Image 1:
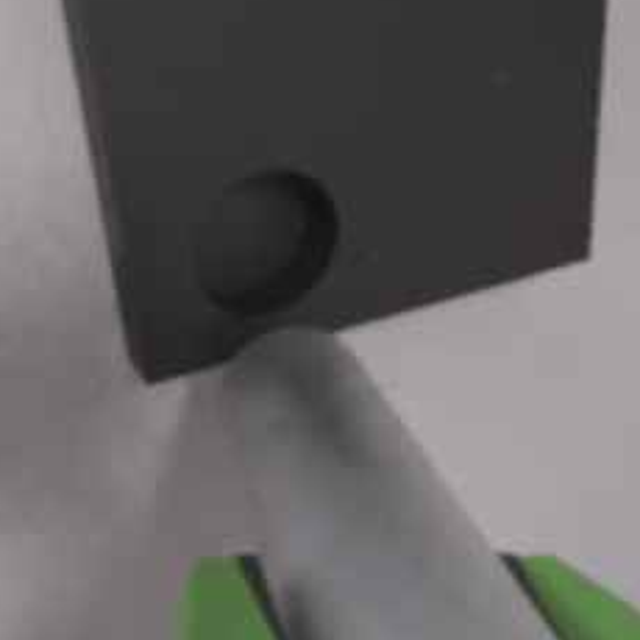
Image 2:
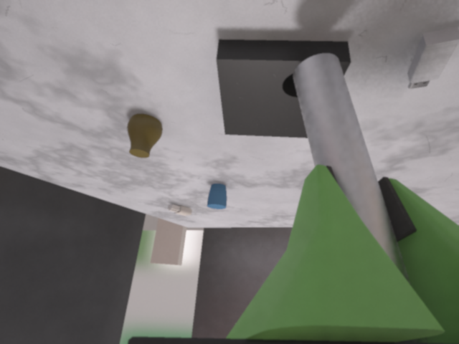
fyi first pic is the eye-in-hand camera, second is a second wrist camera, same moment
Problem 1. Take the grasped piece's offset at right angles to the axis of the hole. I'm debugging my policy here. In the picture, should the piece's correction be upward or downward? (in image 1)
Upward
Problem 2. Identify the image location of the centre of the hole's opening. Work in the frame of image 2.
[301, 84]
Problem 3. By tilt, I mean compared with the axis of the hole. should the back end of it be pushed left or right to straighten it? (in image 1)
right
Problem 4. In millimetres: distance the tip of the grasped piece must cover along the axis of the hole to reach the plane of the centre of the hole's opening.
7.7 mm
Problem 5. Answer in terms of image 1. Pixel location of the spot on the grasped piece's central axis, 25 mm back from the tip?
[329, 480]
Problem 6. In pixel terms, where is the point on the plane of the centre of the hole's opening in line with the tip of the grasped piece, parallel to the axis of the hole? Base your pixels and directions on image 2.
[314, 55]
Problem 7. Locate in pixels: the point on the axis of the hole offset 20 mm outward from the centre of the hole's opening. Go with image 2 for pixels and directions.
[303, 121]
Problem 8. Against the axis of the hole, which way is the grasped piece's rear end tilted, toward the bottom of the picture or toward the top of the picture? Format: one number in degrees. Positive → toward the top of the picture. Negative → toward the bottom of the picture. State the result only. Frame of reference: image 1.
1
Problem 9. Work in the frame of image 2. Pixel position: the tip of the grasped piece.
[315, 70]
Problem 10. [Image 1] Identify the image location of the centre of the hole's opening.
[265, 245]
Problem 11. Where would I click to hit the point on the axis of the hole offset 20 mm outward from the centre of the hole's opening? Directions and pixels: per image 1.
[331, 290]
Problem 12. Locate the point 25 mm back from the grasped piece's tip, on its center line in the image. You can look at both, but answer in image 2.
[331, 126]
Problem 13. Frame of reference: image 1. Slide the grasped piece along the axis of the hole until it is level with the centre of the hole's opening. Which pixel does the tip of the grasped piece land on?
[267, 373]
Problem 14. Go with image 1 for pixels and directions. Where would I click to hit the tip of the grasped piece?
[289, 395]
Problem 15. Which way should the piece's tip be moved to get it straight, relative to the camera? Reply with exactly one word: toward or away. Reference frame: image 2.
away
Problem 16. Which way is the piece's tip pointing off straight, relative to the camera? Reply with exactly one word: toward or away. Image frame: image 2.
toward
